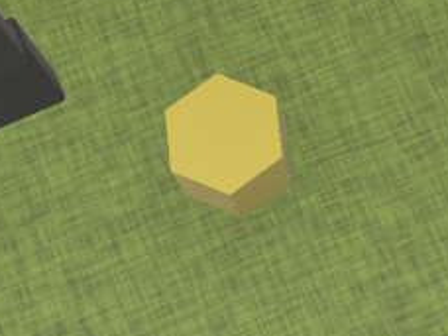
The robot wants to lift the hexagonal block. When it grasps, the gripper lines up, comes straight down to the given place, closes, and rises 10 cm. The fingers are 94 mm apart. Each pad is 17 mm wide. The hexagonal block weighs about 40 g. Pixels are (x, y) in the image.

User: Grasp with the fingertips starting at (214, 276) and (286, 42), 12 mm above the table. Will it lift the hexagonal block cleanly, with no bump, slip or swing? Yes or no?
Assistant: Yes
